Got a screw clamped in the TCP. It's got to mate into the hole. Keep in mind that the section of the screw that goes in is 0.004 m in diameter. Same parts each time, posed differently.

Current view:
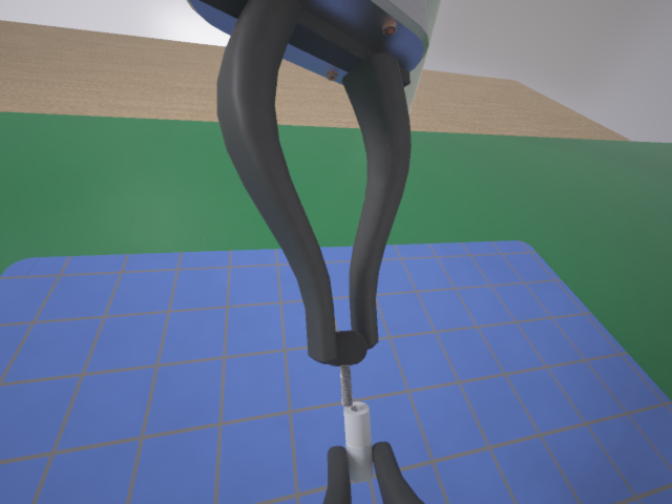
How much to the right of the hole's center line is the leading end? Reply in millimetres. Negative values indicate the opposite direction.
-3

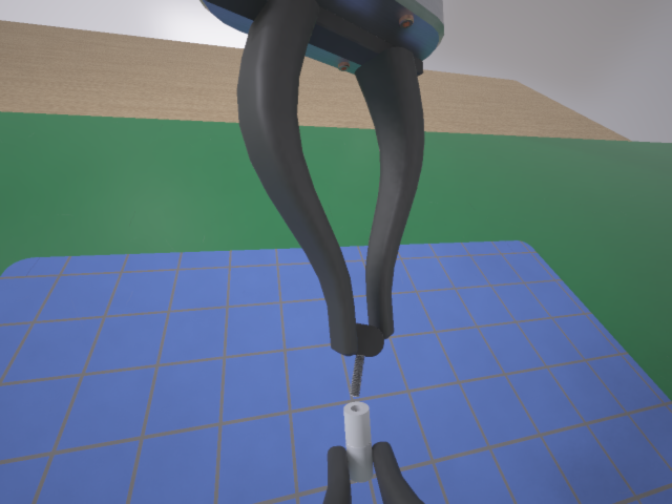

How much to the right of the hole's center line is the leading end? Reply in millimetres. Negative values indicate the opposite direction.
0

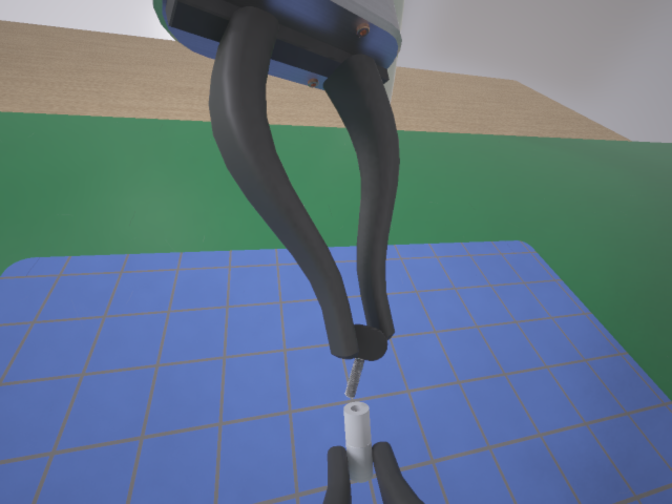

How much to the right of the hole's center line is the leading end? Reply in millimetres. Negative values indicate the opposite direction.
-2

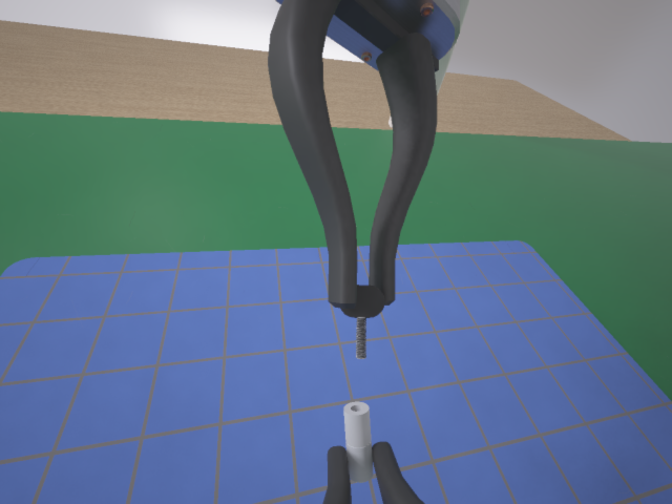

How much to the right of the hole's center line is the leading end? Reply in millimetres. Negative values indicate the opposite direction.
3

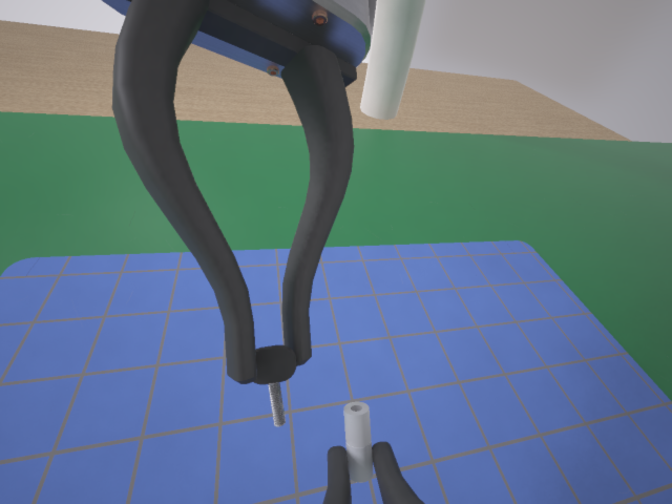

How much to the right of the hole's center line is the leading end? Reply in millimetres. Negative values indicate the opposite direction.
-27

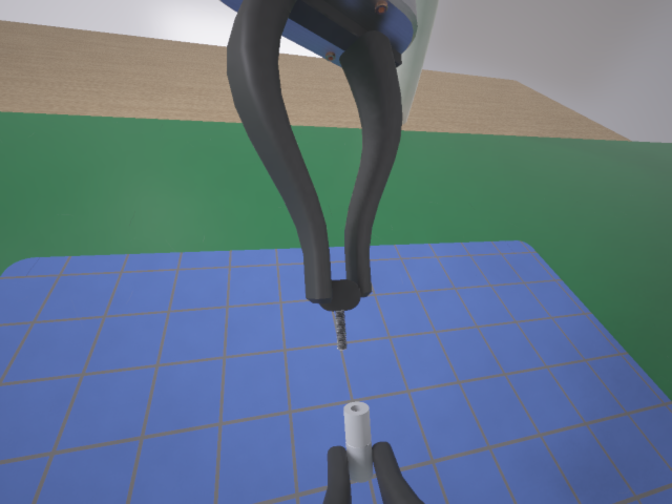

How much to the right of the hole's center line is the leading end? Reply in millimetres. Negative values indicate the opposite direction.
-4

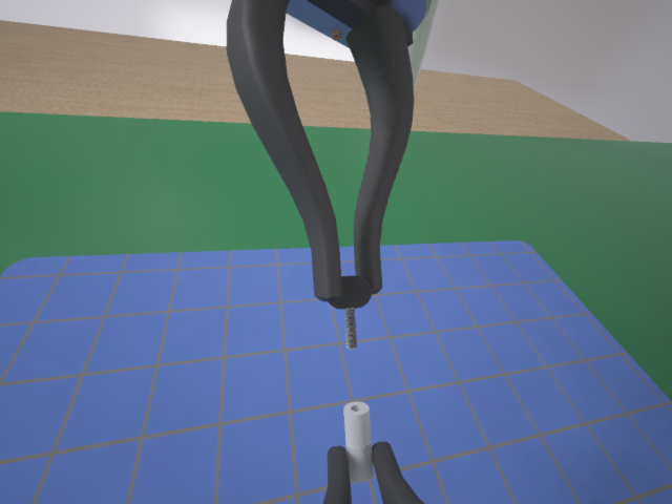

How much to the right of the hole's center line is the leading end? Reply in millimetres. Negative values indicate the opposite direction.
0

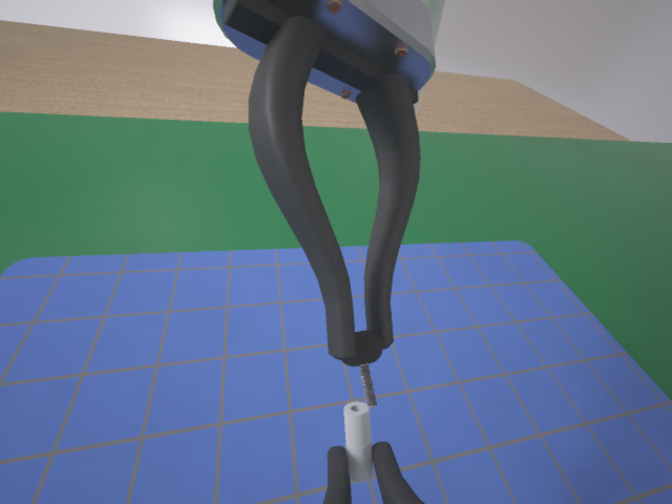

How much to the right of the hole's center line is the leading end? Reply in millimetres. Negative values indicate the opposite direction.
6
